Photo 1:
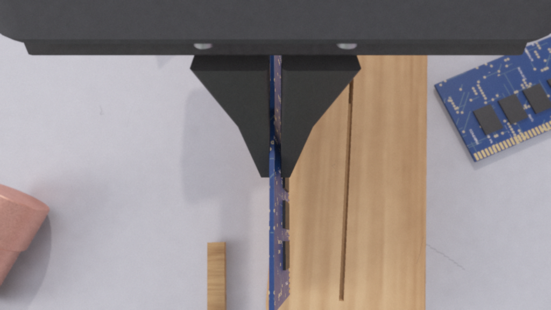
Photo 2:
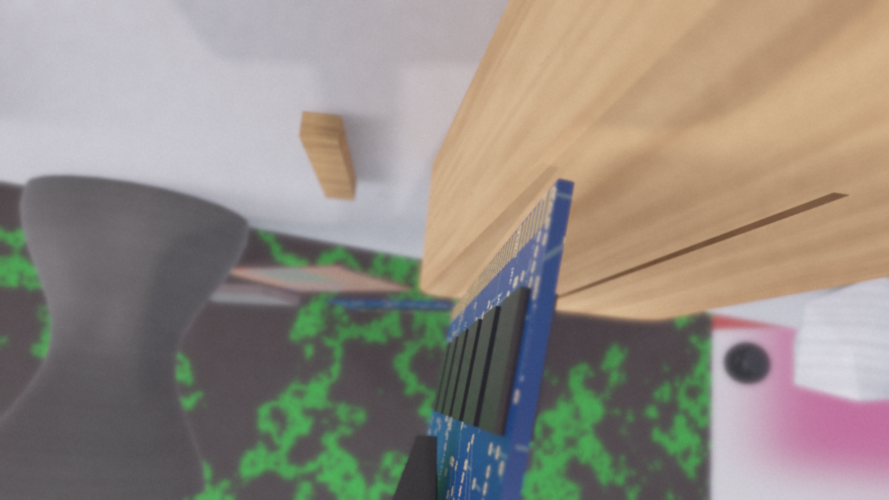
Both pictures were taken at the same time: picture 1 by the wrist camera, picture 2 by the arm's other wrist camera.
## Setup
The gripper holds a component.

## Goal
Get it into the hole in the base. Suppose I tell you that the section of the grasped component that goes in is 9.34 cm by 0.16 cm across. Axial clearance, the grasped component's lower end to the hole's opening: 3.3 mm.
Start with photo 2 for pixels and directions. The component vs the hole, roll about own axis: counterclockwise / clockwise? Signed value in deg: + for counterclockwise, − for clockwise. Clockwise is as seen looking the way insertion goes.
4.7

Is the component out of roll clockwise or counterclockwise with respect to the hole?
Counterclockwise

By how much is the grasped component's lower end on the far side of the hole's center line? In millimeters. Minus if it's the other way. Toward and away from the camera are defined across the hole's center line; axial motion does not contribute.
-9.0

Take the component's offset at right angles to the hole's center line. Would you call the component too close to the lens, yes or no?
Yes

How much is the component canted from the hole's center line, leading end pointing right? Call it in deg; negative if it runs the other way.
6.2

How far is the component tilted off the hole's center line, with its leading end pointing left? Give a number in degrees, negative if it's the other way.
-6.2

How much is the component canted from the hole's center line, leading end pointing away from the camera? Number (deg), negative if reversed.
2.1

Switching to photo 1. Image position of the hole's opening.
(346, 183)

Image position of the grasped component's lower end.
(287, 175)

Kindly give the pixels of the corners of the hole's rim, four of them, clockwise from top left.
(349, 82), (353, 83), (343, 295), (339, 295)

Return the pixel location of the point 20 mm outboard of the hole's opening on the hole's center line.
(354, 176)

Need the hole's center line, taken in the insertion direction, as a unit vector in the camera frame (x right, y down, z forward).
[0.02, 0.20, 0.98]

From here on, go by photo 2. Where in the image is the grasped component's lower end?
(488, 270)

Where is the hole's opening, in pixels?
(632, 270)

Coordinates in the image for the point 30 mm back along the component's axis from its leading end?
(450, 462)

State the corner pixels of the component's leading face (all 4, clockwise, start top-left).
(551, 184), (568, 188), (461, 306), (454, 305)

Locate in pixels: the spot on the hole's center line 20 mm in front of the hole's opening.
(628, 390)

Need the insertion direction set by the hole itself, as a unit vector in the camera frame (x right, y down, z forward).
[0.09, -0.97, 0.21]

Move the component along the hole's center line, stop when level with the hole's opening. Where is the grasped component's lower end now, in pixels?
(489, 250)

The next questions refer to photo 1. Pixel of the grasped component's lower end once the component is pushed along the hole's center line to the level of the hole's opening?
(287, 176)

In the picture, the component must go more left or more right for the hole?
More right

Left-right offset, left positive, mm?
24.9 mm
